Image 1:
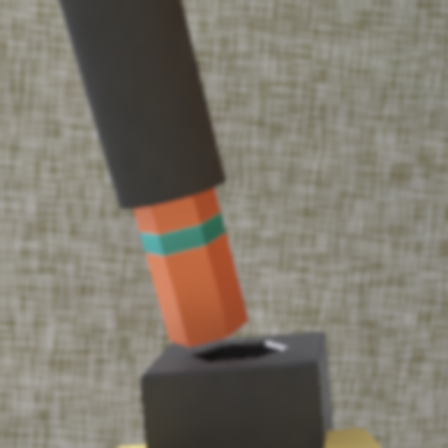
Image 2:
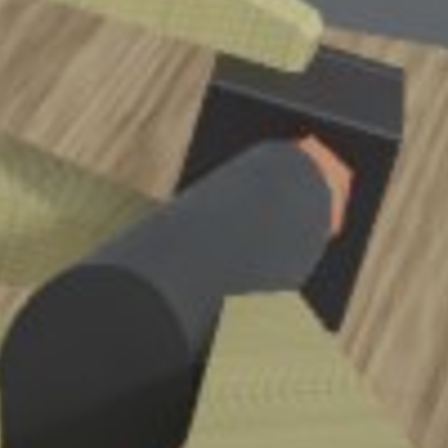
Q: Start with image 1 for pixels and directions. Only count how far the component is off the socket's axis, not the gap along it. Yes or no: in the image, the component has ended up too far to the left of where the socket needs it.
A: Yes
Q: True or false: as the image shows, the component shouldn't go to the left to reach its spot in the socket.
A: True
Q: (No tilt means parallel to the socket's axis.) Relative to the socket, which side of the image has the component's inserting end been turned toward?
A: Right
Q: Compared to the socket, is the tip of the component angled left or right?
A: Right.
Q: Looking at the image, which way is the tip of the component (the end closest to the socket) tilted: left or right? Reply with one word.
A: right
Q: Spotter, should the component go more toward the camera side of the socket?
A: Yes
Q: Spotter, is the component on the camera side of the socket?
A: No
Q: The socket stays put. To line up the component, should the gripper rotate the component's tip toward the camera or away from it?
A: Rotate the tip 7° toward the camera.
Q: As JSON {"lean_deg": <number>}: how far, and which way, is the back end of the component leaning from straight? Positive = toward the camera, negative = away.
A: {"lean_deg": 7}
